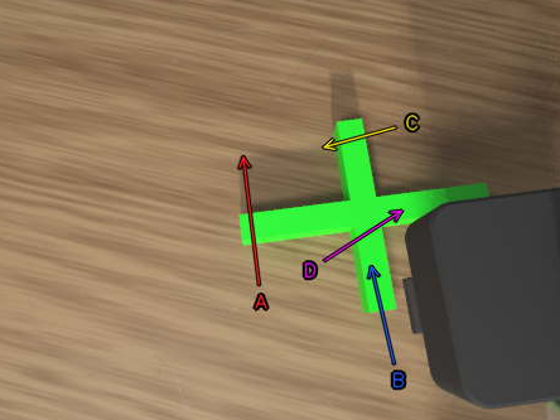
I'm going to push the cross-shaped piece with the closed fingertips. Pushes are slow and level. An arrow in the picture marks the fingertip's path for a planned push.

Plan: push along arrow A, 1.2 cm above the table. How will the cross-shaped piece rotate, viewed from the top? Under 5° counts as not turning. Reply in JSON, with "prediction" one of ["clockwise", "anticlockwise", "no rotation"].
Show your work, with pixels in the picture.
The push goes from (259, 284) to (243, 157).
In the picture, it goes mostly up.
The center of mass is at (362, 214).
The push's line passes left of the center of mass.
Pushing up, left of the center of mass, turns it clockwise.
Answer: {"prediction": "clockwise"}
